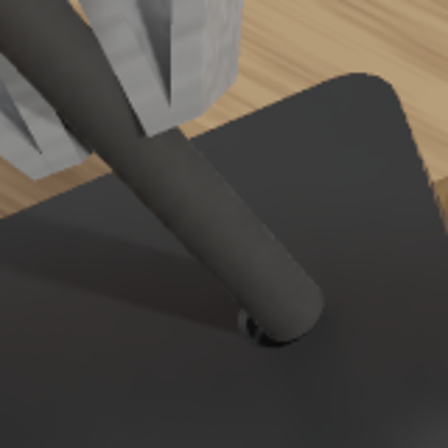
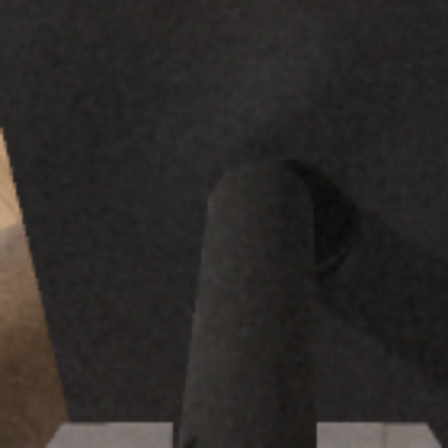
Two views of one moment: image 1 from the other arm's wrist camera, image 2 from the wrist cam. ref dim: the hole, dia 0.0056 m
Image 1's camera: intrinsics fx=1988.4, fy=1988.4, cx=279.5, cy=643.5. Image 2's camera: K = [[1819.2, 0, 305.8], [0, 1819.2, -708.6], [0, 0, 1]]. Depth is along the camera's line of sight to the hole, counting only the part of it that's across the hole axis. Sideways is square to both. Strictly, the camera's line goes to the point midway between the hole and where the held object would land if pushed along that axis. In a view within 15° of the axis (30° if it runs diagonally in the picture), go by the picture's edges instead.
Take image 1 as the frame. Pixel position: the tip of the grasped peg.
[297, 315]
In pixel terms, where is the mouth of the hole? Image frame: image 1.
[279, 312]
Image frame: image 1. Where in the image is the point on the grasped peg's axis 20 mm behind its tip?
[150, 154]
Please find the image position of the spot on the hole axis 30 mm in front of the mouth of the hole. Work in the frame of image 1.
[124, 31]
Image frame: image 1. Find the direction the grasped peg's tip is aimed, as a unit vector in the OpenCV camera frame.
[0.50, 0.42, 0.76]
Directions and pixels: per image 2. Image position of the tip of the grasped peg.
[260, 209]
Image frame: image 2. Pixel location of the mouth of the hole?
[295, 229]
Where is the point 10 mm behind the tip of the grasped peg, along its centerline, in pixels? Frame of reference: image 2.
[255, 309]
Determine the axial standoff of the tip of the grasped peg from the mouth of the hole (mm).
1
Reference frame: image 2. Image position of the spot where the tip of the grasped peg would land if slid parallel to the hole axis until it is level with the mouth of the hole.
[263, 205]
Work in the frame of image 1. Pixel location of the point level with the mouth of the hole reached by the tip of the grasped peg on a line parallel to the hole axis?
[299, 319]
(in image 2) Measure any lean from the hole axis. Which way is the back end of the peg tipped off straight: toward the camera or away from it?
The back end is tipped toward the camera.
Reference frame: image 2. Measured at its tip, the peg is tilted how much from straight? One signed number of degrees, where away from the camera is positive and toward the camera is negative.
+5.1°
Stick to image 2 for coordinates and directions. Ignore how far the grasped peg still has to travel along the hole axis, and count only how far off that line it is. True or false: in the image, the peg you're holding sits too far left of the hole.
True
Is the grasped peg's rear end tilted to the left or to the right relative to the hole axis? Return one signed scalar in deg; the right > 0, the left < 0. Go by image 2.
9.9
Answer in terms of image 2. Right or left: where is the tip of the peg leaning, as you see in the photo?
left
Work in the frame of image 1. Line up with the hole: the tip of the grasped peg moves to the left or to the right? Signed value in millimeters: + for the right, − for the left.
-1
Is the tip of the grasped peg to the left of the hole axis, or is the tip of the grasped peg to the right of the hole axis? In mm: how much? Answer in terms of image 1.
1 mm right
